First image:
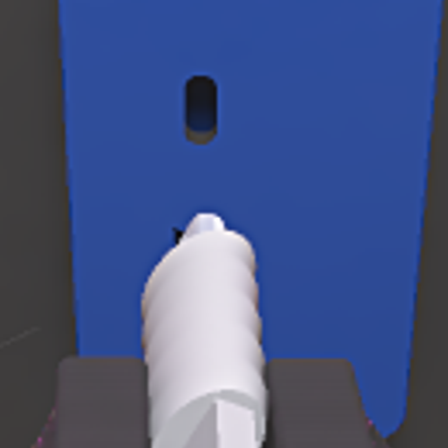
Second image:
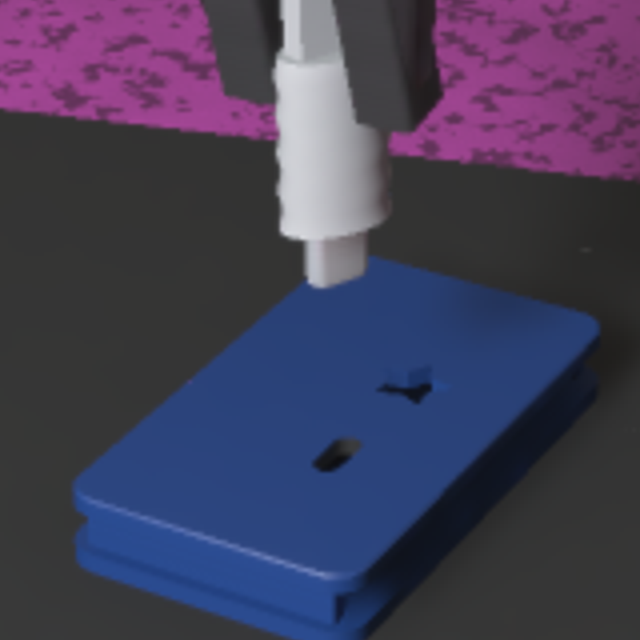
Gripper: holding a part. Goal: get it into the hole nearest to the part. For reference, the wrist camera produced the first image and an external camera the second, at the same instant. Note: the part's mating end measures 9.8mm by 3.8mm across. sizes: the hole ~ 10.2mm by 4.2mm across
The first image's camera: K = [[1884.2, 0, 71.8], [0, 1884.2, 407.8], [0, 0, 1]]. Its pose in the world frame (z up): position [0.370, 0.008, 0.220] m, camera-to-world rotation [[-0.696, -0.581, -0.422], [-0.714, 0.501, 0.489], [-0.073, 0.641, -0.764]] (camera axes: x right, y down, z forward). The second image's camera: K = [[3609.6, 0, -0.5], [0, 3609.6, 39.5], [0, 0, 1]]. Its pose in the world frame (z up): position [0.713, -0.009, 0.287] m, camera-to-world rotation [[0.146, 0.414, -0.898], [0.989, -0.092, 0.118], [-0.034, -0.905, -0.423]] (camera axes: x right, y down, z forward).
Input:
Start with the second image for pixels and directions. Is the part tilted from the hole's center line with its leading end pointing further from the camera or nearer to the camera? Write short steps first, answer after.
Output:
Leading end at (338, 277)
30 mm back along its center line: (332, 79)
If it were straight, that would be at (339, 84)
The difference has a component of 5.1 px further from the camera
At about 3.18 px/mm, that's 5.1 / 3.18 = 1.6 mm
Its rear end leans asin(1.6 / 30) = 3° that way, so its leading end points nearer to the camera
=> nearer
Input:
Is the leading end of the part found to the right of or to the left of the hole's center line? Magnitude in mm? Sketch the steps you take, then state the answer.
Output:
Leading end at (338, 277), hole at (337, 454)
Gap along the axis ≈ 29.0 mm
Pushed straight in, it lands at (336, 454)
Its miss has a component of 0.1 px to the left
Scale that way ≈ 7.0 px/mm
Offset = 0.1 / 7.0 = 0.0 mm
=> 0.0 mm
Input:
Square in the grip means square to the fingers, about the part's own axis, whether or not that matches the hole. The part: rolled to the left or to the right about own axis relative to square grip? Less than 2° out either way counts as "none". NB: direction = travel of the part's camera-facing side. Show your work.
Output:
Across its leading end, its midline runs from (313, 285) to (362, 269)
Square in the fingers, that would run from (322, 288) to (353, 265)
So it's rolled about 24° to the left
=> left
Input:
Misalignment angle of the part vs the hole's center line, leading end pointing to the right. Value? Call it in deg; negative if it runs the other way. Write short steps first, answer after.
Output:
Leading end at (338, 277)
30 mm back along its center line: (332, 79)
If it were straight, that would be at (339, 84)
The difference has a component of 7.3 px to the left
At about 7.34 px/mm, that's 7.3 / 7.34 = 1.0 mm
Its rear end leans asin(1.0 / 30) = 2° that way, so its leading end points to the right
=> 2
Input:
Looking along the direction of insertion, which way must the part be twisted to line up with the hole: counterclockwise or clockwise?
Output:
counterclockwise
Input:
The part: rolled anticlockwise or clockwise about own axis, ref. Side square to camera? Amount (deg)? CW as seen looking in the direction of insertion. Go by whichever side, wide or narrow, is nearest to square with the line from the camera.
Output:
34° anticlockwise
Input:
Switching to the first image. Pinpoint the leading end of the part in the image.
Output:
(195, 241)
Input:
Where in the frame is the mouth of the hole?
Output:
(200, 110)
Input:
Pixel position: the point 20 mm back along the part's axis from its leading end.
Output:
(201, 353)
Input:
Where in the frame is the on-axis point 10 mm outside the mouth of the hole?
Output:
(198, 152)
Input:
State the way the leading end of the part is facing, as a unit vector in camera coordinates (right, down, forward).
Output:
[0.02, -0.66, 0.75]
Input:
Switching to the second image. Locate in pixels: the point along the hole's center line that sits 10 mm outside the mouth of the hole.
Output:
(337, 394)
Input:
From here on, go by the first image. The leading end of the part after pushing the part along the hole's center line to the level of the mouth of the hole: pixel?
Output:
(200, 110)
